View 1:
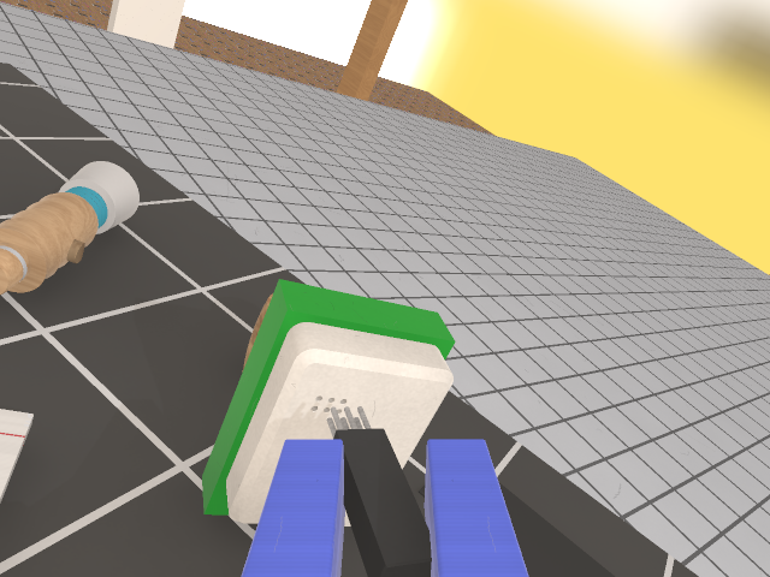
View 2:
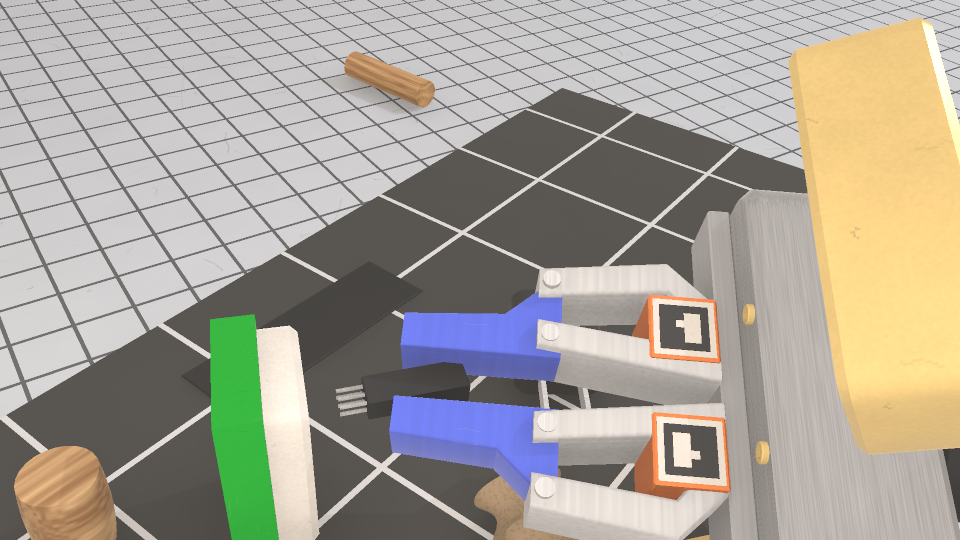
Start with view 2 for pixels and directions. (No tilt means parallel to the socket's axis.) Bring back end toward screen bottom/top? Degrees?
Toward screen bottom, 2.3°

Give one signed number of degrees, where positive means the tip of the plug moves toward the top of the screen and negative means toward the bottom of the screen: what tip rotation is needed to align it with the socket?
2.3

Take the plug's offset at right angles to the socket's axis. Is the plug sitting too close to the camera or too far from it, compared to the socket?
Too close

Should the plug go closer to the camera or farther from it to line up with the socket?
Farther

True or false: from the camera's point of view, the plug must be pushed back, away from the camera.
True

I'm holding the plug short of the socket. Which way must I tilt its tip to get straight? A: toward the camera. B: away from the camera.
B

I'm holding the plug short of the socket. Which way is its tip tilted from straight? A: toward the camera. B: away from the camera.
A

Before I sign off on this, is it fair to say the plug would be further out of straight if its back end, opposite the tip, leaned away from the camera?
Yes

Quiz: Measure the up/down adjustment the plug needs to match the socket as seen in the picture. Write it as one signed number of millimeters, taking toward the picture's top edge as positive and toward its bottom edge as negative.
-3 mm
